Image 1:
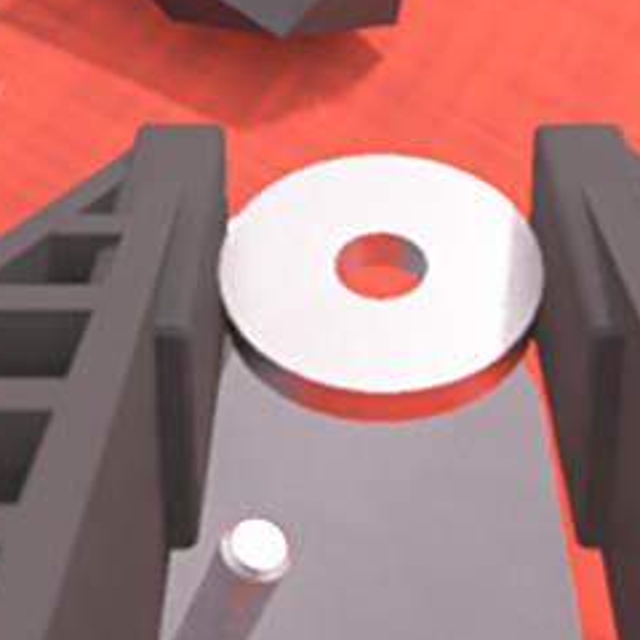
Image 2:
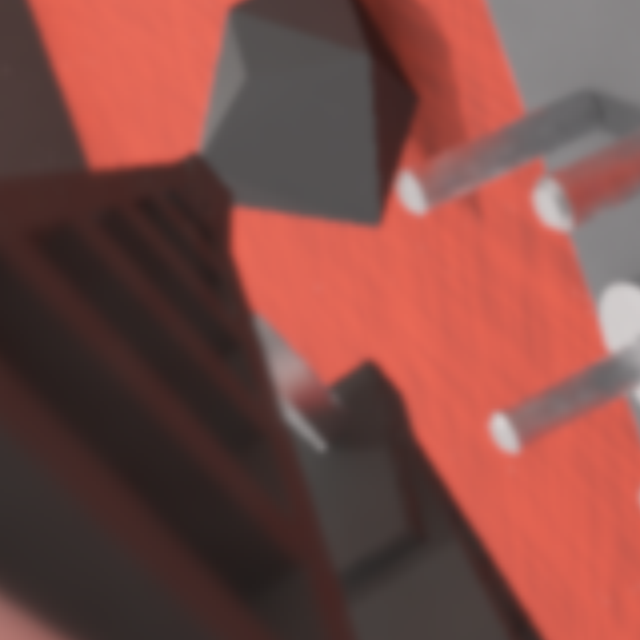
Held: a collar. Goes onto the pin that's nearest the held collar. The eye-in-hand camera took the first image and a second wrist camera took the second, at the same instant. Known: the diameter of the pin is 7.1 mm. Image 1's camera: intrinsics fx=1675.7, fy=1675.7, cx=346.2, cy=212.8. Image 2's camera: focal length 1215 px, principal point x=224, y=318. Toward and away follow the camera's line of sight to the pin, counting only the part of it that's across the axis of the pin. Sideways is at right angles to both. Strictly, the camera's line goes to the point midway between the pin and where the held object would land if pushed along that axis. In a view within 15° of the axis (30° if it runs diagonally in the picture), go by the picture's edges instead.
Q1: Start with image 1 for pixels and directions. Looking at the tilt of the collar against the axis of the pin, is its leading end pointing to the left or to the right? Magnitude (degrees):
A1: right, 17°

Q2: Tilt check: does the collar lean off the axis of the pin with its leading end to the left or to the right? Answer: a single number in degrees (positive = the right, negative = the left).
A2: 17

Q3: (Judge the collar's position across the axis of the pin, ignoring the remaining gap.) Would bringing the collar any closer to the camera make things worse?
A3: No

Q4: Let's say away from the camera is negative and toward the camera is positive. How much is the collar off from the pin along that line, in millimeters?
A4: -1 mm
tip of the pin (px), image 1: x=259, y=544
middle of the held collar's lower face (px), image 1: x=380, y=300
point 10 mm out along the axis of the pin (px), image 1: x=289, y=486
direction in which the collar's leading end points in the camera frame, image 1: [0.00, 0.71, 0.70]
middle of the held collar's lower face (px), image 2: x=271, y=339
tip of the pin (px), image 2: x=546, y=207
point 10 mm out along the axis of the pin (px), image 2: x=473, y=243
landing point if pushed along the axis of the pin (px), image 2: x=542, y=207
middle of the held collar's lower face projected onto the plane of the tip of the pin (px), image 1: x=259, y=536
